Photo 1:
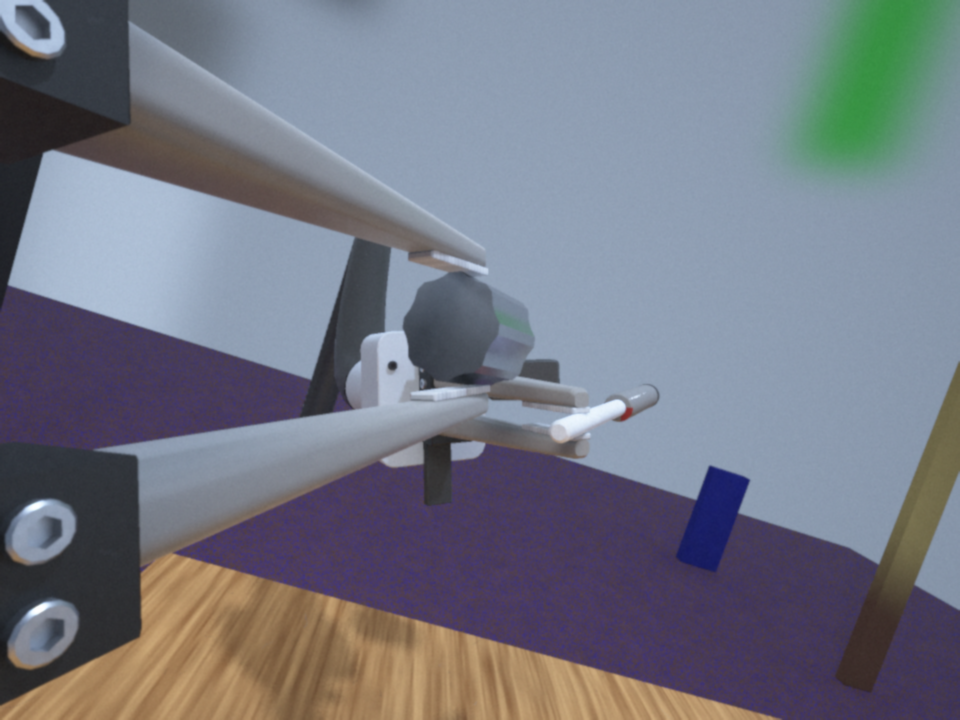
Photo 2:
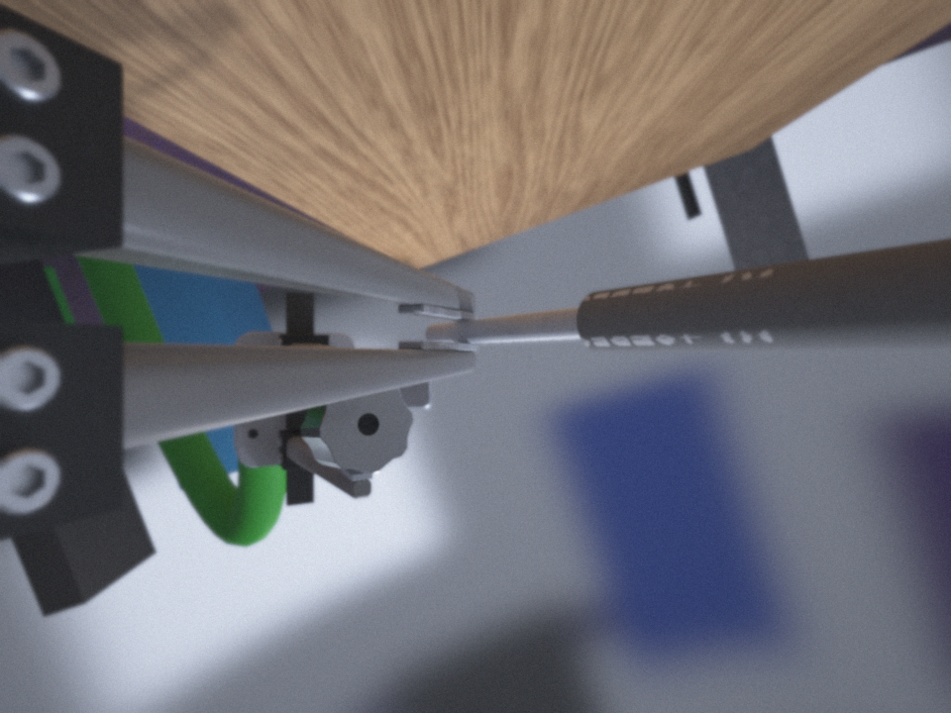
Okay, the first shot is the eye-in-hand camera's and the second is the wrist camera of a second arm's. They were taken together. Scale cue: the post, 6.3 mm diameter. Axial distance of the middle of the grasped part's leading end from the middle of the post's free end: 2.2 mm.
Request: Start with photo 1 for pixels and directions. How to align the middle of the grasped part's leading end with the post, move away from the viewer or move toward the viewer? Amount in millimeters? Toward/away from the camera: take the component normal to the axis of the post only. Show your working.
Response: Leading end at (489, 339), post at (558, 432)
Gap along the axis ≈ 2.2 mm
Pushed straight on, it lands at (493, 339)
Its miss has a component of 50.8 px away from the viewer
Scale that way ≈ 3.22 px/mm
Offset = 50.8 / 3.22 = 15.8 mm
Answer: Toward, 15.8 mm
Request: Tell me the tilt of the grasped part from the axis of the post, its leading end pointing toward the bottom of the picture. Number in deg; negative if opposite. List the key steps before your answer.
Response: Leading end at (489, 339)
20 mm back along its center line: (455, 327)
If it were straight, that would be at (454, 337)
The difference has a component of 9.6 px toward the top of the picture
At about 3.85 px/mm, that's 9.6 / 3.85 = 2.5 mm
Its tail end leans asin(2.5 / 20) = 7° that way, so its leading end points toward the bottom of the picture
Answer: +7
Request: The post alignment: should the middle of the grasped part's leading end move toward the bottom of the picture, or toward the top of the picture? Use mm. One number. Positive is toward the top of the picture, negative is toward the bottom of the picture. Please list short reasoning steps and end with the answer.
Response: Leading end at (489, 339), post at (558, 432)
Gap along the axis ≈ 2.2 mm
Pushed straight on, it lands at (493, 339)
Its miss has a component of 101.5 px toward the top of the picture
Scale that way ≈ 3.5 px/mm
Offset = 101.5 / 3.5 = 29.0 mm
Answer: -29.0
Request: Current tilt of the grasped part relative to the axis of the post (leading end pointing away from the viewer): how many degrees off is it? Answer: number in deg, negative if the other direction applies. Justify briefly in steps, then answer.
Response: Leading end at (489, 339)
20 mm back along its center line: (455, 327)
If it were straight, that would be at (454, 337)
The difference has a component of 1.6 px toward the viewer
At about 3.36 px/mm, that's 1.6 / 3.36 = 0.5 mm
Its tail end leans asin(0.5 / 20) = 1° that way, so its leading end points away from the viewer
Answer: +1
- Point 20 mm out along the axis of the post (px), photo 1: (531, 443)
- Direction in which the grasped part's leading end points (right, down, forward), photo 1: [0.47, 0.11, 0.87]
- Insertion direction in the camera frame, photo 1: [0.48, -0.02, 0.88]
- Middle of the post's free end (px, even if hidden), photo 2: (433, 334)
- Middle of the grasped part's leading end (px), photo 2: (368, 424)
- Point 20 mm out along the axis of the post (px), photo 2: (407, 336)
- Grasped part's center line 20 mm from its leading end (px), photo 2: (348, 425)
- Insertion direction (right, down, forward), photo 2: [0.50, 0.00, -0.87]
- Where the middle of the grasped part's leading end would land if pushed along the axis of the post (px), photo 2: (371, 425)
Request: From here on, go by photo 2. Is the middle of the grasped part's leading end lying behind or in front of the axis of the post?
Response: In front
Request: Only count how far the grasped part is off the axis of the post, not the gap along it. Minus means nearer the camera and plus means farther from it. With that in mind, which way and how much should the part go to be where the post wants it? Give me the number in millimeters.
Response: +16.8 mm
